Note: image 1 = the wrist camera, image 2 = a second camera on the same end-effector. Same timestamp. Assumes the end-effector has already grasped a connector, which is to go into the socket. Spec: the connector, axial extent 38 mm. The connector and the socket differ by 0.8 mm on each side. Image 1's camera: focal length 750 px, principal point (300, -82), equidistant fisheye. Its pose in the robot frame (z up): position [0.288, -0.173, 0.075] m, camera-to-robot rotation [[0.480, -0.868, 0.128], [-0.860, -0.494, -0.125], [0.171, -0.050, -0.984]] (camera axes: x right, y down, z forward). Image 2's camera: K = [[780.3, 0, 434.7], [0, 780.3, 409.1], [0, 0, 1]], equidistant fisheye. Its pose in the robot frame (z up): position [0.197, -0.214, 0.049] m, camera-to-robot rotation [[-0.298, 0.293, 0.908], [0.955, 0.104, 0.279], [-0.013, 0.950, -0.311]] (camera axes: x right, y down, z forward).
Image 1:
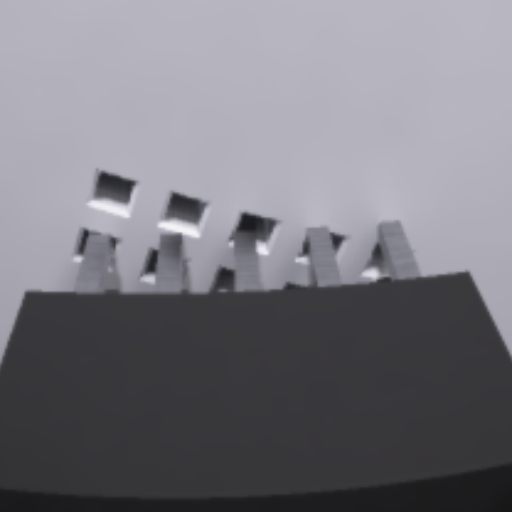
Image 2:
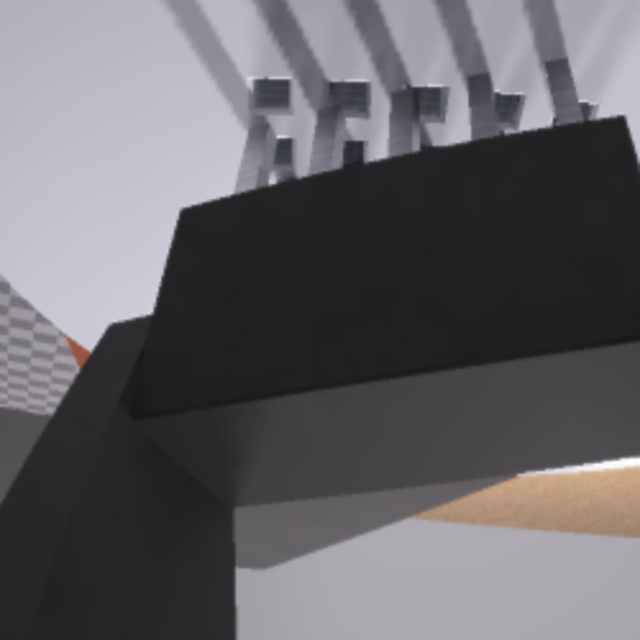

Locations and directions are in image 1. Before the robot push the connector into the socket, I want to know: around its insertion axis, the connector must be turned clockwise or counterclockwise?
Clockwise
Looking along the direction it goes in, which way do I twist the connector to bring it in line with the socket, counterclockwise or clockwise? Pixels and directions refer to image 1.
Twist it 20° clockwise.
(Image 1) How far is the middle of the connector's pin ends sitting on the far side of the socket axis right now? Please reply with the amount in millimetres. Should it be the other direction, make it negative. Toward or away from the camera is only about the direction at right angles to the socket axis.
1.0
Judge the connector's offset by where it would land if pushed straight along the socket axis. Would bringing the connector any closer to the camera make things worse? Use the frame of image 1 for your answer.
No
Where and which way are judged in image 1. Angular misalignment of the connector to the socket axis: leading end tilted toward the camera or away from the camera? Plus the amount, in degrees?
0 degrees
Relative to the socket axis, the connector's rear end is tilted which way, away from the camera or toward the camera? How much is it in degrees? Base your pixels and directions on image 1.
0 degrees
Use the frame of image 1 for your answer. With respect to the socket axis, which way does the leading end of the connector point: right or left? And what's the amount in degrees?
0 degrees
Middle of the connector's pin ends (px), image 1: (246, 268)
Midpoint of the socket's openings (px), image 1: (243, 260)
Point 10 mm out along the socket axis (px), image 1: (246, 317)
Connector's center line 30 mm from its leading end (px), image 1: (260, 476)
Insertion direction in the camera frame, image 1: [-0.09, -0.18, 0.98]
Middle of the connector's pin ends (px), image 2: (415, 127)
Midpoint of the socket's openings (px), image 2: (420, 133)
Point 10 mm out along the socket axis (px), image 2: (420, 194)
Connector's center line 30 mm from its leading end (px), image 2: (413, 353)
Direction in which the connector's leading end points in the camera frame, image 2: [-0.01, -0.85, 0.53]
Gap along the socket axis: 0.2 mm
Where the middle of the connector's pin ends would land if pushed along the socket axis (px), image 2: (415, 126)
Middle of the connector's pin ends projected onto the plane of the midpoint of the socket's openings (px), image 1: (246, 267)
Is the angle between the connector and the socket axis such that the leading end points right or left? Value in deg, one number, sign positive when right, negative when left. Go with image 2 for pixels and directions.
0
